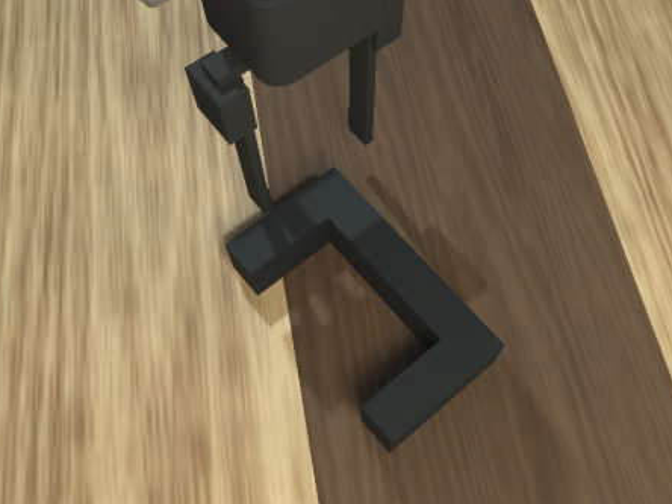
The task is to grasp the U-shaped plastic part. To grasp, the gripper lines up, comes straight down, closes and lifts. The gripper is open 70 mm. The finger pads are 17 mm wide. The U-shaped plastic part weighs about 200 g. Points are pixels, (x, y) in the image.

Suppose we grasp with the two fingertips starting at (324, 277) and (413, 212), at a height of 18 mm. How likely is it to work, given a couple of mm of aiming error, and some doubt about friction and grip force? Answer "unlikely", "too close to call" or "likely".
likely
